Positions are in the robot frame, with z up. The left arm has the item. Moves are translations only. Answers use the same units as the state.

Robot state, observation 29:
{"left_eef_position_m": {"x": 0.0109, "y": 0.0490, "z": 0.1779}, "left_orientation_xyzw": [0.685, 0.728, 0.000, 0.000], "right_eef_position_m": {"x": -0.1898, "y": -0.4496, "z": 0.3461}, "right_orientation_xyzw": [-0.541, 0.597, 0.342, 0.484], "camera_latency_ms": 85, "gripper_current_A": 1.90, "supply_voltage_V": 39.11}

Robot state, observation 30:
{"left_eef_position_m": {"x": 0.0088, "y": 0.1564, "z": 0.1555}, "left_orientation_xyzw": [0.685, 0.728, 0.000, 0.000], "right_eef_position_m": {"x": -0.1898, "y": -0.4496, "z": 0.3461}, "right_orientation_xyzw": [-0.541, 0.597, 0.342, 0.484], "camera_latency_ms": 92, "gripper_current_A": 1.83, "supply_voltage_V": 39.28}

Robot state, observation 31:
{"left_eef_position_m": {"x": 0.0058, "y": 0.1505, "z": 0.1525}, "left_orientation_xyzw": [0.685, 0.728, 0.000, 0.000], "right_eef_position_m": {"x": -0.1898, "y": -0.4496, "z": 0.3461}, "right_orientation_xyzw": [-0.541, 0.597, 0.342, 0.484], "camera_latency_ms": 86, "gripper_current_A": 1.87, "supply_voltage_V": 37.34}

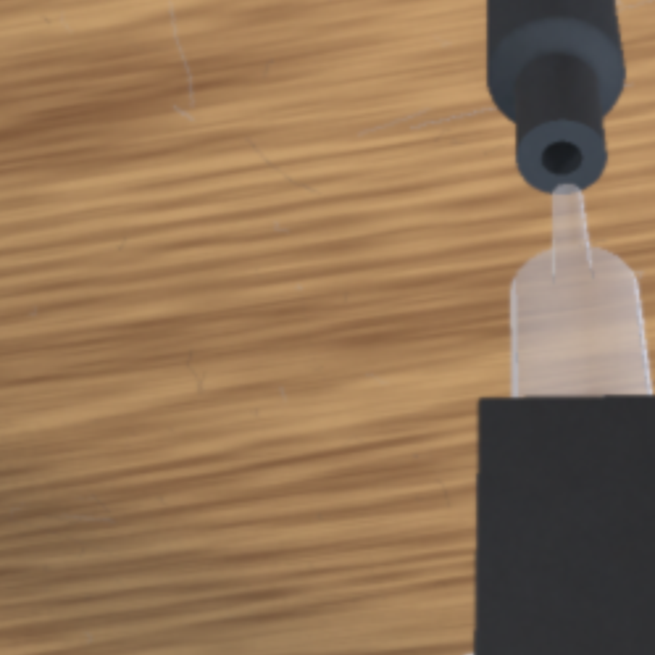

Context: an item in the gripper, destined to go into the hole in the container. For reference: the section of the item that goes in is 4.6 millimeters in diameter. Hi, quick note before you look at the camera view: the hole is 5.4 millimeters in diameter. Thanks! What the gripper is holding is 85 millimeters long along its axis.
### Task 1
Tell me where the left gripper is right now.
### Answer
{"x": 0.0058, "y": 0.1505, "z": 0.1525}

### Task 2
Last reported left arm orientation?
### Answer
[0.685, 0.728, 0.000, 0.000]
